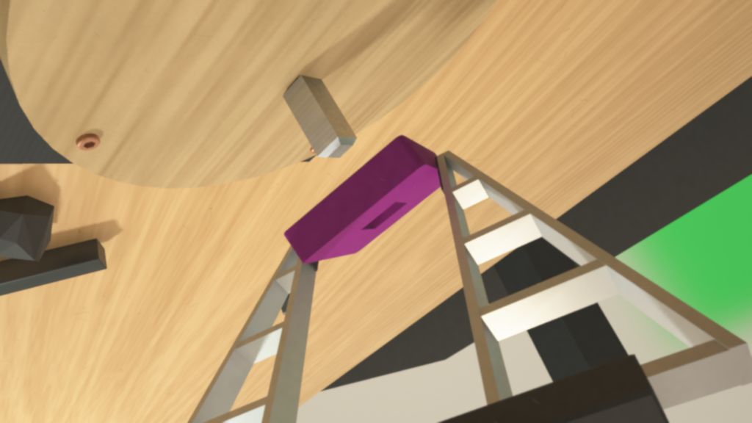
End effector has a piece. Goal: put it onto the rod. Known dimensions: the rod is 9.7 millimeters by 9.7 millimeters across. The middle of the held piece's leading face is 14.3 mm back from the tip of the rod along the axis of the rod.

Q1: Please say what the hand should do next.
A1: Swing the piece's back end 5° left and 3° to the near side, pivoting on its leading end. Twist it 15° counterclockwise, as seen from its back end. Then guide it straight on.
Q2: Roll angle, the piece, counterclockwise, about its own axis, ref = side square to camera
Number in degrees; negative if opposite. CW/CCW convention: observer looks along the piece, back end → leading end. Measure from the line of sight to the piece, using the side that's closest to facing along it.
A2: +14
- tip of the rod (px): [340, 151]
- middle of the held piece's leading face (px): [365, 189]
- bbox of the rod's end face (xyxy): [326, 144, 353, 157]
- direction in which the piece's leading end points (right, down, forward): [-0.58, -0.79, 0.20]
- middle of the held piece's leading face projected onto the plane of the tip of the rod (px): [342, 150]
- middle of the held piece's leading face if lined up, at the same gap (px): [363, 190]
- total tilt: 6°
